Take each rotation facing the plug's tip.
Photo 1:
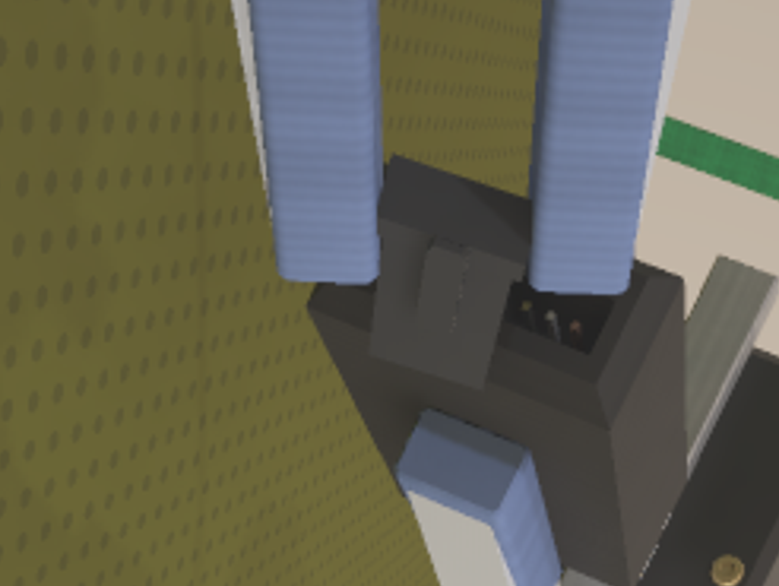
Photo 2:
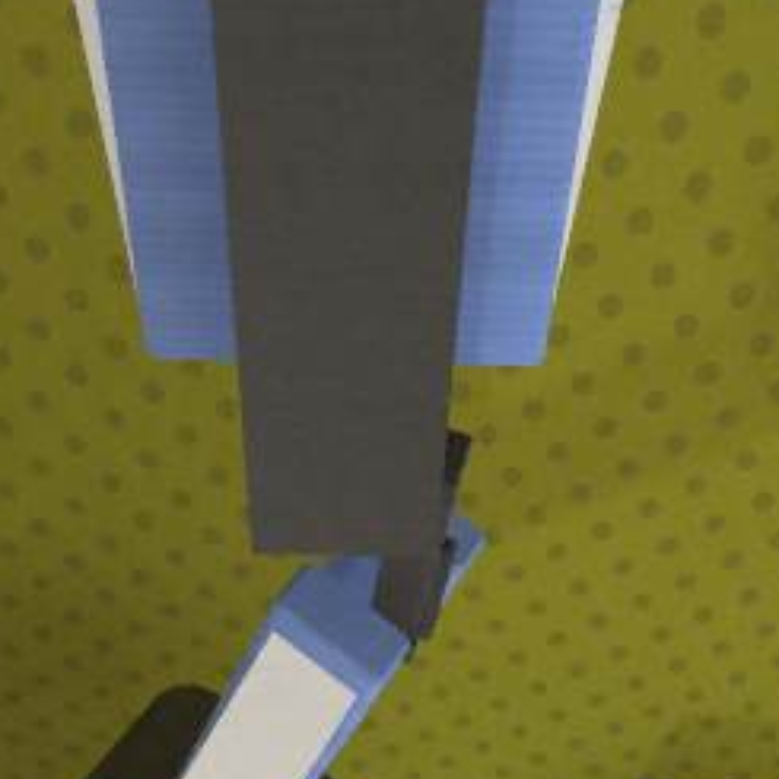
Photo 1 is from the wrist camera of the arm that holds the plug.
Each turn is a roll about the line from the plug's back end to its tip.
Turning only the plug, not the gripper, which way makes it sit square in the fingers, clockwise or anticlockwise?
clockwise
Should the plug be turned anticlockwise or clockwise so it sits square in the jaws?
clockwise
